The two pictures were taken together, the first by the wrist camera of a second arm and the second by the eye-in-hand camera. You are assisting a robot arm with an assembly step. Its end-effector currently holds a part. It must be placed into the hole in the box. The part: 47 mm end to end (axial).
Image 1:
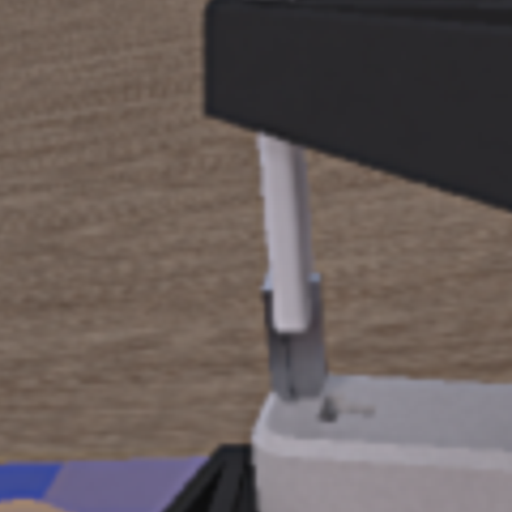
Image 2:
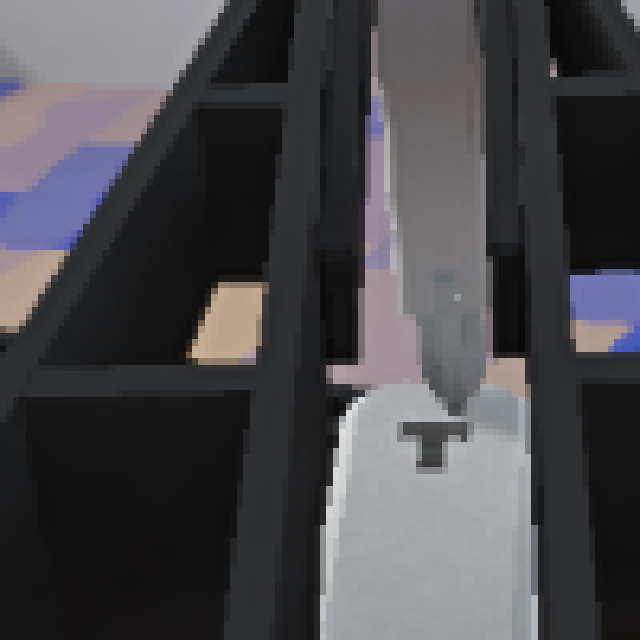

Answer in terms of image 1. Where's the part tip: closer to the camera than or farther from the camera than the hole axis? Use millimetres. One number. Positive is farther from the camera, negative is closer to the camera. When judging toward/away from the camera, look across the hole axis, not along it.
2.1

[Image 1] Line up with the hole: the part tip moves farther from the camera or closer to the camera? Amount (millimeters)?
Closer, 2.1 mm

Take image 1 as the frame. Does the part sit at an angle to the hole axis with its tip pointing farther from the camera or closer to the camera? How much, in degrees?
Farther, 2 degrees
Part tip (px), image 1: (302, 396)
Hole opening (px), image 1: (348, 408)
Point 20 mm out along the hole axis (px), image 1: (337, 176)
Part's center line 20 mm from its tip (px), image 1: (284, 169)
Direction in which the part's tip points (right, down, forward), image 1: [0.01, 0.82, 0.57]
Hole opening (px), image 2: (432, 446)
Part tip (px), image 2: (456, 403)
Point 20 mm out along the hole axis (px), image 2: (424, 174)
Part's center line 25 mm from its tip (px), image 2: (430, 62)
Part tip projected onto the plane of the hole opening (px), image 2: (456, 405)
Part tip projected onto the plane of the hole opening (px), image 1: (303, 398)

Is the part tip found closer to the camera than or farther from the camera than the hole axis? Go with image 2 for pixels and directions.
Farther

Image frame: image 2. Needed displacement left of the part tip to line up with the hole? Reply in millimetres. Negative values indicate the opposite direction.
1.6

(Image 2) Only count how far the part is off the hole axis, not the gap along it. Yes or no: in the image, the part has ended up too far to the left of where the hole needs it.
No
